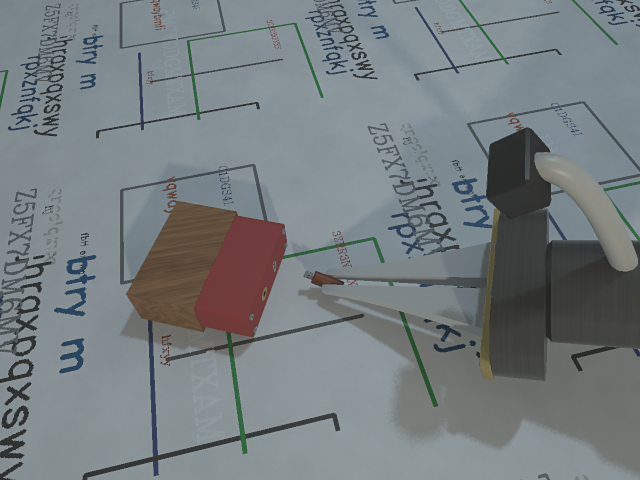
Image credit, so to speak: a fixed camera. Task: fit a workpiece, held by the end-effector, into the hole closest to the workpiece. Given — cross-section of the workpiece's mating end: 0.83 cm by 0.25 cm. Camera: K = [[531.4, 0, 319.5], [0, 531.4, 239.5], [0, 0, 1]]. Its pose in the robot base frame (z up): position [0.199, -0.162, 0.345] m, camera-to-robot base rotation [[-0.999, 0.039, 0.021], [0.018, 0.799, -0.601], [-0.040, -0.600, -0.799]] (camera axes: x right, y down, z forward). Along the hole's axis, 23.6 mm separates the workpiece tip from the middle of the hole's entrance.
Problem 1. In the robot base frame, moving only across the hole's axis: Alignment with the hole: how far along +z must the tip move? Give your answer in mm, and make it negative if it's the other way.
0.0
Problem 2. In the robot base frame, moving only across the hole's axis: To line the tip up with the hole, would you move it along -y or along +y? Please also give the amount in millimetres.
-y, 1.1 mm
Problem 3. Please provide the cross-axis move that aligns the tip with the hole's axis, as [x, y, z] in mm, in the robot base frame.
[-0.3, -1.1, 0.0]
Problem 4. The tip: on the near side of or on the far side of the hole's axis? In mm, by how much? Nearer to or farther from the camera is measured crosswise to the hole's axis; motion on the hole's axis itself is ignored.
Hard to tell from this view: probably between 3.0 mm to the near side and 10.0 mm to the far side. A closer look or another angle would help.
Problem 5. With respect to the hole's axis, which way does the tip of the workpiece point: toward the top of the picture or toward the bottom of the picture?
Up
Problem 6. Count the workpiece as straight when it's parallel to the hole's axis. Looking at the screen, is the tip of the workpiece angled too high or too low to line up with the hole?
Too high
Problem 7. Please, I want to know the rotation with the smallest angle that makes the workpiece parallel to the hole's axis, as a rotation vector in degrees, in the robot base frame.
[5, 18, 0]
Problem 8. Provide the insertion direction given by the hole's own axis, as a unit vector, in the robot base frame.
[0.96, -0.27, 0.00]
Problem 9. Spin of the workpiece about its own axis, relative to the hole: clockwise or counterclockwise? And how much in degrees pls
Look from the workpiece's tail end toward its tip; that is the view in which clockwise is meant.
Unclear from this view: somewhere between 20.0° clockwise and 21.0° counterclockwise. I'd look again from closer, or from another side.
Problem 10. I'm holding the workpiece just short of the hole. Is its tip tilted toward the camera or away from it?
Toward the camera.
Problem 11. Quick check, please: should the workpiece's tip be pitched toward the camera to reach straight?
No
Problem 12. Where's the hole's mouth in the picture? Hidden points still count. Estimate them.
(274, 266)
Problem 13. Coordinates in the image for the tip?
(304, 273)
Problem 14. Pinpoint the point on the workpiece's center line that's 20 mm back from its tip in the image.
(329, 283)
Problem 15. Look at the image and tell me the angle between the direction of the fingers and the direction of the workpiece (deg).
35.7°
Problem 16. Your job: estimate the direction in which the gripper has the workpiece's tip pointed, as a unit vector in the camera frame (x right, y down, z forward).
[-0.93, -0.36, -0.08]
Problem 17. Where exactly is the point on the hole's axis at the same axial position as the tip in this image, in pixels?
(304, 272)
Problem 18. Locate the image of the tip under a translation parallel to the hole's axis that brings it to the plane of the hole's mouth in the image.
(274, 267)
